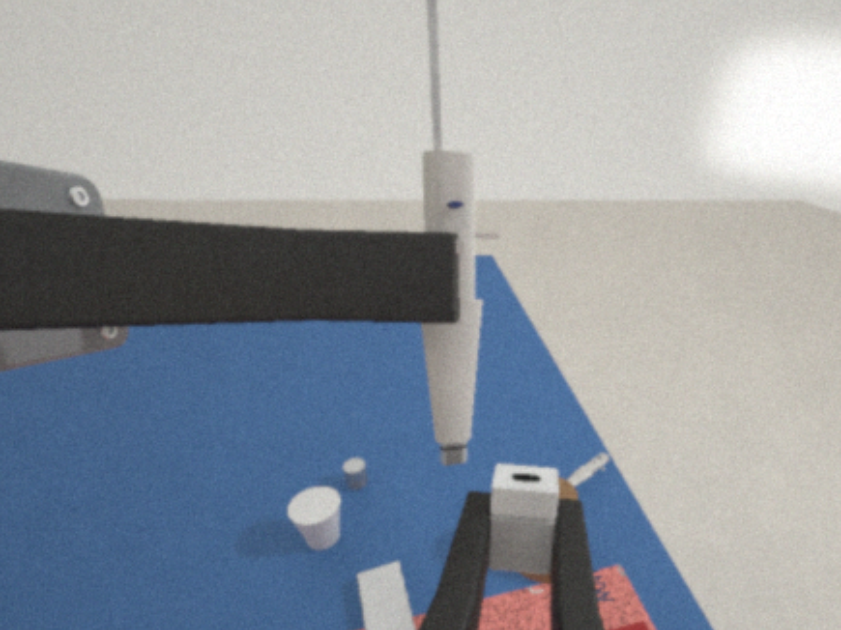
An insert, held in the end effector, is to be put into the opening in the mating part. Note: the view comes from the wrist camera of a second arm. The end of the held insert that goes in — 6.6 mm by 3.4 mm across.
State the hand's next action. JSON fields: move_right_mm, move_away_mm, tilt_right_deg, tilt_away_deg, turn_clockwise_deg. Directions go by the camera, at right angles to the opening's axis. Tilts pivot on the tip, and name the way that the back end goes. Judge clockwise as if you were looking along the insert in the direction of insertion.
{"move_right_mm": 18.0, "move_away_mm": -1.5, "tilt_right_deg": 2, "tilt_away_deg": -1, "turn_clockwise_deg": 24}

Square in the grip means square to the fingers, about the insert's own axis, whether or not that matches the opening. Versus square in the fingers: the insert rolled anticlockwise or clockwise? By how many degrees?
Hard to tell from this view: probably between 13 degrees anticlockwise and 47 degrees anticlockwise. I'd look again from closer, or from another side.

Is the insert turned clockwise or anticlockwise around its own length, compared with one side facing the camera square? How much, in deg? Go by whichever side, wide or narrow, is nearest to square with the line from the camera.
Unclear from this view: somewhere between 12 degrees clockwise and 21 degrees anticlockwise. I'd look again from closer, or from another side.
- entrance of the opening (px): (526, 477)
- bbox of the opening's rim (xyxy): [511, 473, 541, 482]
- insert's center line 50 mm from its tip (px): (449, 249)
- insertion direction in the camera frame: [-0.06, 0.95, 0.29]
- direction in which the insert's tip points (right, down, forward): [-0.02, 0.96, 0.27]
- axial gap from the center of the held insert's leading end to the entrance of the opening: 3 mm
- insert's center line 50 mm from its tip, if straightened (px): (458, 249)
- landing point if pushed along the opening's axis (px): (453, 471)
